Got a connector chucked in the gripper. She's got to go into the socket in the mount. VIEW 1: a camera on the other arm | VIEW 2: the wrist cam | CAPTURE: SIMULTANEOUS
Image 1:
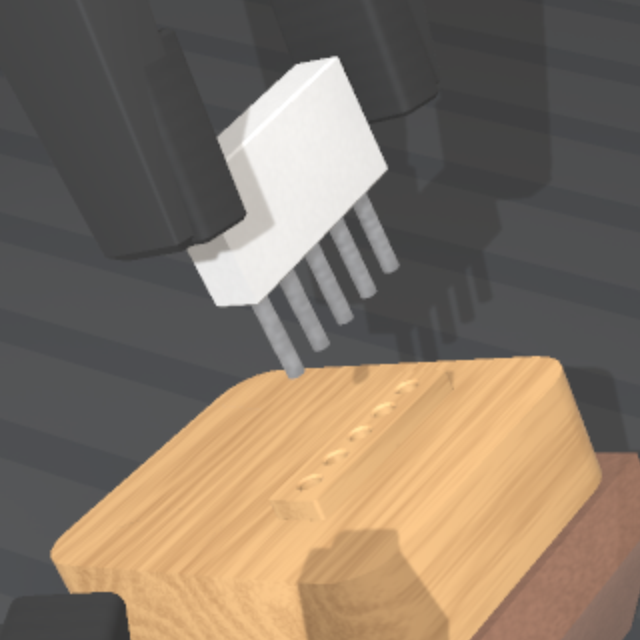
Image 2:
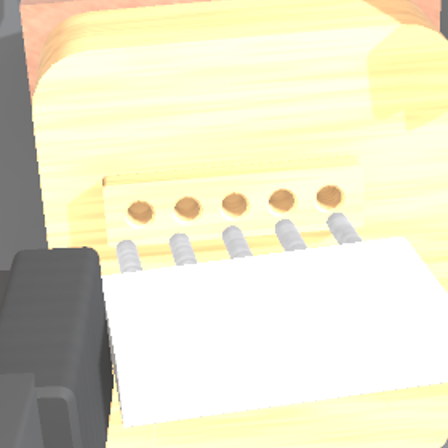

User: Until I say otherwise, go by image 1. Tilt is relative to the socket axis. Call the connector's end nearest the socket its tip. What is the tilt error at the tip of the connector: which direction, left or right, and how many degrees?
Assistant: Right, 2°
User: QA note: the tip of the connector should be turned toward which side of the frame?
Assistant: Left
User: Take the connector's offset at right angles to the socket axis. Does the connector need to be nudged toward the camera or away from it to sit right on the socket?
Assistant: Away from it
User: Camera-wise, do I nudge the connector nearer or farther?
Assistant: farther
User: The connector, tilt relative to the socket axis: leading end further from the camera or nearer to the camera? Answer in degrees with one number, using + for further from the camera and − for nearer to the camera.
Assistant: 5
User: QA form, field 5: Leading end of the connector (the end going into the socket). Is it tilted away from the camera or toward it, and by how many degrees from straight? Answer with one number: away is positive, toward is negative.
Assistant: 5°
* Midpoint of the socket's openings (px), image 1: (359, 432)
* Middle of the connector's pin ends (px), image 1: (345, 319)
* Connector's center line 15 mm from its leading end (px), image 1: (290, 205)
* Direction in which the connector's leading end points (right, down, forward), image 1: [0.43, 0.78, 0.45]
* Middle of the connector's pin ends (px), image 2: (232, 235)
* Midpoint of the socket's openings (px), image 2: (234, 206)
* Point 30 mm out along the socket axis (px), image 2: (269, 357)
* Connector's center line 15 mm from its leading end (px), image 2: (264, 308)
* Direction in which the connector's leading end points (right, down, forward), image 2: [-0.10, -0.34, 0.93]
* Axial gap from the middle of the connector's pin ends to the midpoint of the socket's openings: 14.1 mm
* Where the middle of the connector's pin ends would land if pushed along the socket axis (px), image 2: (219, 175)
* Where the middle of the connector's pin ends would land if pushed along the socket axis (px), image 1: (391, 425)
